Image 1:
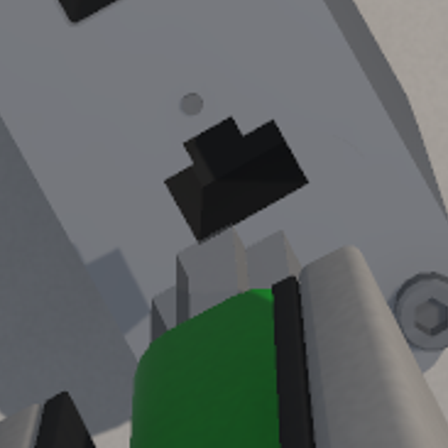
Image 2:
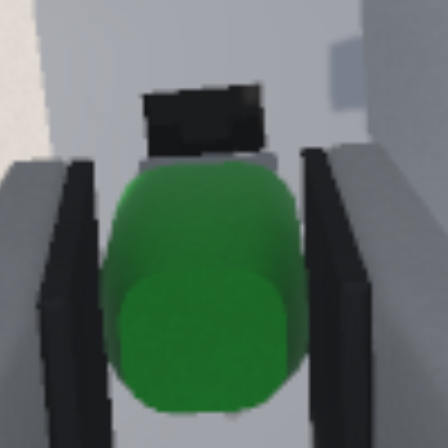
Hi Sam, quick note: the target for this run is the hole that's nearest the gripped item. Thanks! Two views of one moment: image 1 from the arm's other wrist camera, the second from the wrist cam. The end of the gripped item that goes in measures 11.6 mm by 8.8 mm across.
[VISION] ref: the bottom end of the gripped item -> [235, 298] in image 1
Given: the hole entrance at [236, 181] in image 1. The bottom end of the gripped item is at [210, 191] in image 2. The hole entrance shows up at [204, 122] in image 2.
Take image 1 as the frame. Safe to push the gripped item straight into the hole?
Not yet. Roll the gripped item 2 degrees counterclockwise, as seen from its tail end. Then guide it straight in.
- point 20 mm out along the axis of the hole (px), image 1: [236, 269]
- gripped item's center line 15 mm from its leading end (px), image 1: [243, 391]
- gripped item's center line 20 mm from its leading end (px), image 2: [207, 261]
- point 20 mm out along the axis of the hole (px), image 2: [208, 174]
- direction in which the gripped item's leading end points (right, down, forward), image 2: [-0.03, -0.30, 0.95]
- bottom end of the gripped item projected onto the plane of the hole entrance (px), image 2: [205, 122]
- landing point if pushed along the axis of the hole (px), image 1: [236, 181]
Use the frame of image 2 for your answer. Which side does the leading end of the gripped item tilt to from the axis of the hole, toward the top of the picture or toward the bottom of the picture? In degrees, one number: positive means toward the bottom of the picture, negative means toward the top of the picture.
+1
